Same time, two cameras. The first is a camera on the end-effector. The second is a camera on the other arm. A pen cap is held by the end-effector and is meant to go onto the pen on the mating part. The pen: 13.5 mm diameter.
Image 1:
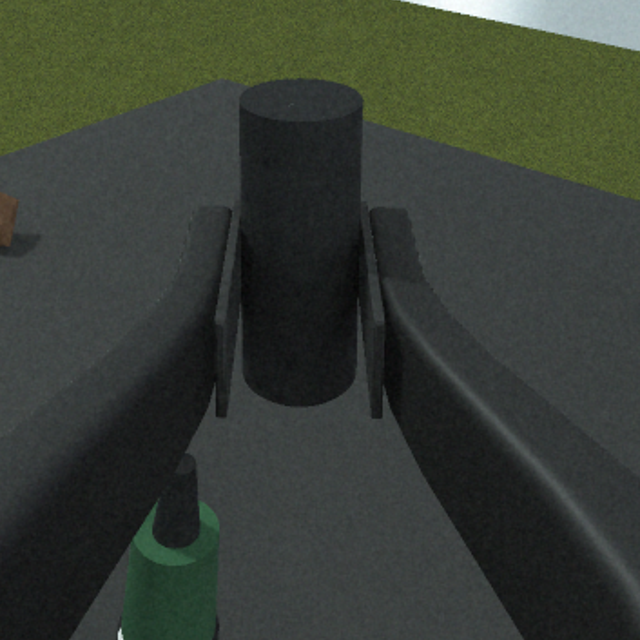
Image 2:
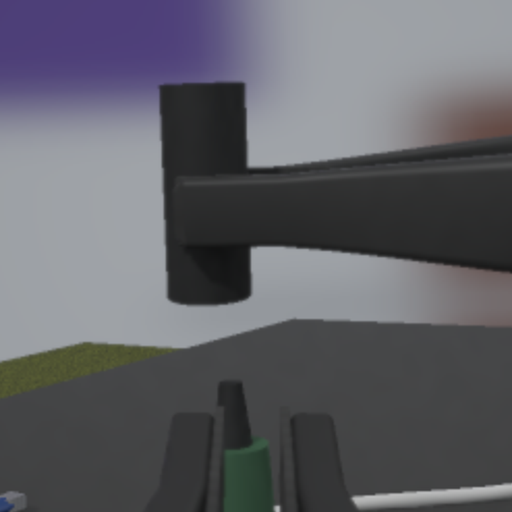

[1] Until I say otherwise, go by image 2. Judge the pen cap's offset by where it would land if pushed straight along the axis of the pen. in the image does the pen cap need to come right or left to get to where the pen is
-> right

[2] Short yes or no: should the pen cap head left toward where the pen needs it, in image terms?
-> No

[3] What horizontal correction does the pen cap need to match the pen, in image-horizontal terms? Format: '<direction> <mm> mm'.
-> right 2.9 mm

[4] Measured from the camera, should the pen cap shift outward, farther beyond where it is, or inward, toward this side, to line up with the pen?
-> Inward

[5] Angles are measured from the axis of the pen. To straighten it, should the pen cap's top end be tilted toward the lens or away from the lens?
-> Away from the lens, 5.3 degrees.

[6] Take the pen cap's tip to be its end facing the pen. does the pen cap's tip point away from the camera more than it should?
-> yes
